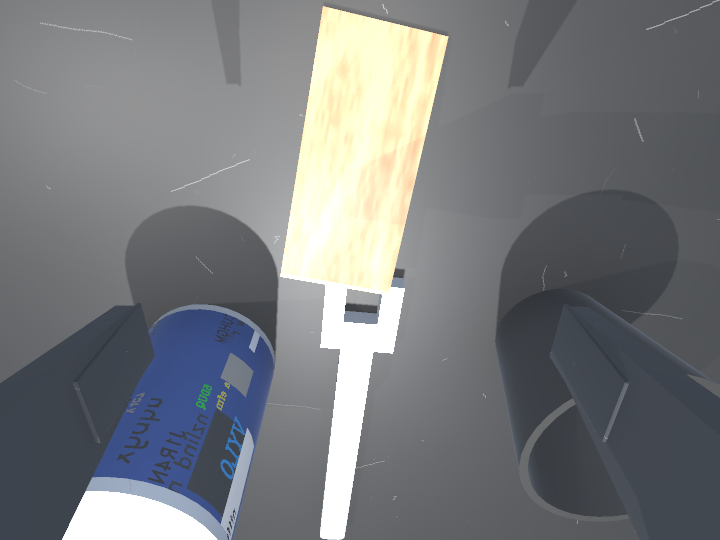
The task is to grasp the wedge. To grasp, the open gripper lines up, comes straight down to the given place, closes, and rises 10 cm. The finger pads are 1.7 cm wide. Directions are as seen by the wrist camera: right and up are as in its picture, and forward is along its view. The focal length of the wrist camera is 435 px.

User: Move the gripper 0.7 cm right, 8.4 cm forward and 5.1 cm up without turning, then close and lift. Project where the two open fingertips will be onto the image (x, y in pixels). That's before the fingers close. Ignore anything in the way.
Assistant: [254, 191] and [489, 192]

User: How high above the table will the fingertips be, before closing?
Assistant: 0.9 cm

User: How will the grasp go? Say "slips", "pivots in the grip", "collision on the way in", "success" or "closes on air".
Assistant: success
